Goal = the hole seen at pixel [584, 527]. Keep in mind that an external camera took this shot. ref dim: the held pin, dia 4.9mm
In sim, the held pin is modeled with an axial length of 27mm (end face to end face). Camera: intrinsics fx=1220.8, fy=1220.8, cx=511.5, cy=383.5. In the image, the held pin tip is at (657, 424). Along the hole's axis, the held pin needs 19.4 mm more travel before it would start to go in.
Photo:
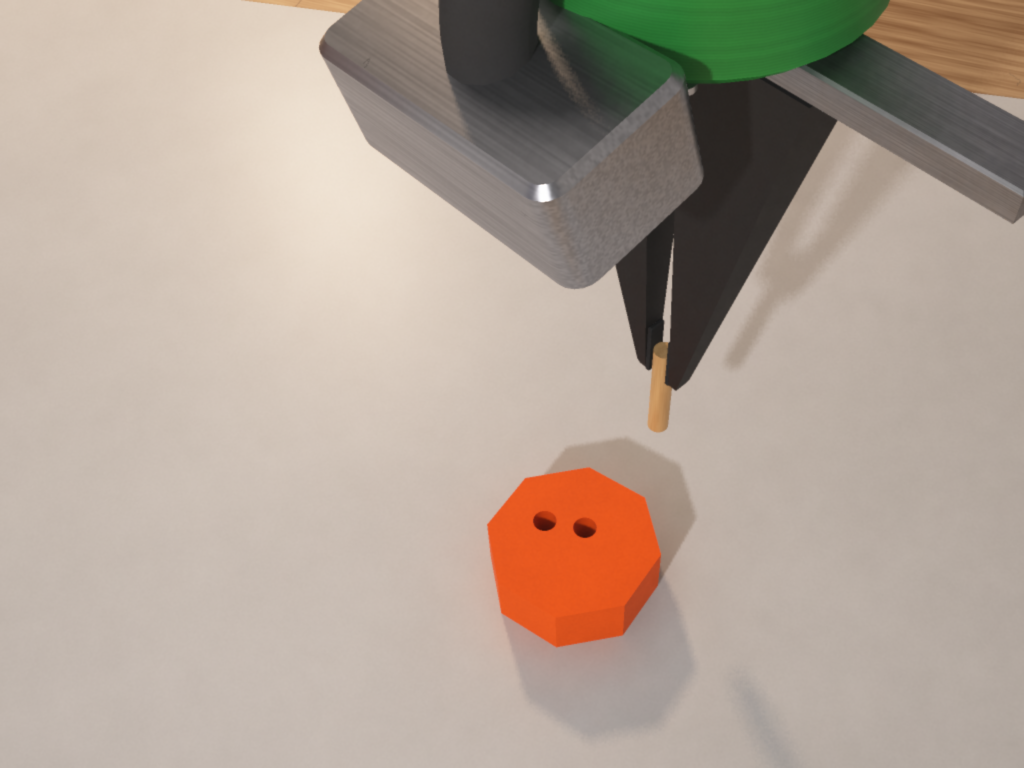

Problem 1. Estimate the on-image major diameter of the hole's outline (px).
24 px
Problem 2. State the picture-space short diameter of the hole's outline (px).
20 px
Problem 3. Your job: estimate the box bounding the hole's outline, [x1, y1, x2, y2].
[573, 517, 596, 537]
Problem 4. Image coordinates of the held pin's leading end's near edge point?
(657, 432)
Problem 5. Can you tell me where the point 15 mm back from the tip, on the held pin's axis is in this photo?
(661, 384)
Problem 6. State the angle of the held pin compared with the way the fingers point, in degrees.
0.8°
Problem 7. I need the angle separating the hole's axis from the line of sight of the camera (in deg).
31.4°
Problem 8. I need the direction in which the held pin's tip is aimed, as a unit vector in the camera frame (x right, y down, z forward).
[0.04, 0.63, 0.78]
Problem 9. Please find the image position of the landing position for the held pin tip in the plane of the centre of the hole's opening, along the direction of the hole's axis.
(653, 469)
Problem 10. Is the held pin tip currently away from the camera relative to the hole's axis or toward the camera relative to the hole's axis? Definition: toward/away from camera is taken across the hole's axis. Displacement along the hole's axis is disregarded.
Away
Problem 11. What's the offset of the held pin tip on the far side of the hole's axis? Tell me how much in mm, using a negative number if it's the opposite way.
18
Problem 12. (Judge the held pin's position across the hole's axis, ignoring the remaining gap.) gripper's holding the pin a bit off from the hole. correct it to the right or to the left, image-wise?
to the left
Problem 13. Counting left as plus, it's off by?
-16 mm
